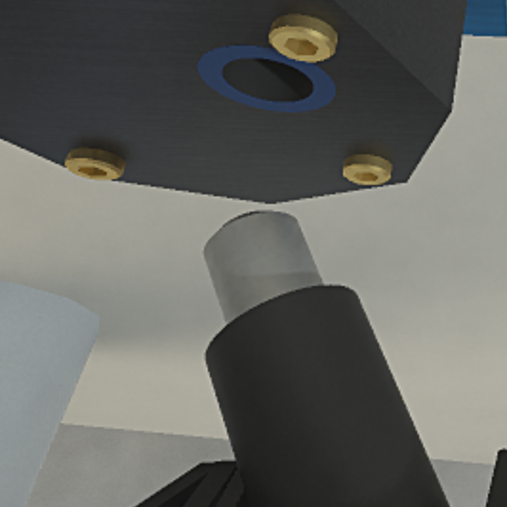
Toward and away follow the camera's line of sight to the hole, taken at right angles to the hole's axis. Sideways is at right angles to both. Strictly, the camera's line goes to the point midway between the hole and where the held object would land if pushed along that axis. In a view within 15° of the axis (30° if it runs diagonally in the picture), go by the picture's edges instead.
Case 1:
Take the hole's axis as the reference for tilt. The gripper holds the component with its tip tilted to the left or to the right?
The tip is tilted to the left.
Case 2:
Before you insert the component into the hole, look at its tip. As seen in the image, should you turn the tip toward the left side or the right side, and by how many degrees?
The right side, 25 degrees
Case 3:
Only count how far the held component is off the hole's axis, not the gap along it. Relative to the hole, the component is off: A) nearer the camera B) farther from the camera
B
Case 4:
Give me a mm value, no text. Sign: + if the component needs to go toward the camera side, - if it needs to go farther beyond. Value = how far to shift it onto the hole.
2
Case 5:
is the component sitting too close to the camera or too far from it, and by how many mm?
too far from the camera, 2 mm
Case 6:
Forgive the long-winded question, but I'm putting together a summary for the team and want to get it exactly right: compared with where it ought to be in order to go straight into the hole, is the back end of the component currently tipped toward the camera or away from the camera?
Toward
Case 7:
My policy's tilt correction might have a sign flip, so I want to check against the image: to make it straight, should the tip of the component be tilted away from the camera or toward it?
The tip should be tilted toward the camera.
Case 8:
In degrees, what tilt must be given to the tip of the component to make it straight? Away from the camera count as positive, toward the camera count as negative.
-19°
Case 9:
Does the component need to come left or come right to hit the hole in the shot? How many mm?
Left, 2 mm
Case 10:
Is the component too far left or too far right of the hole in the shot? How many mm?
Right, 2 mm
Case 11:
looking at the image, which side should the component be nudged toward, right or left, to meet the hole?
left
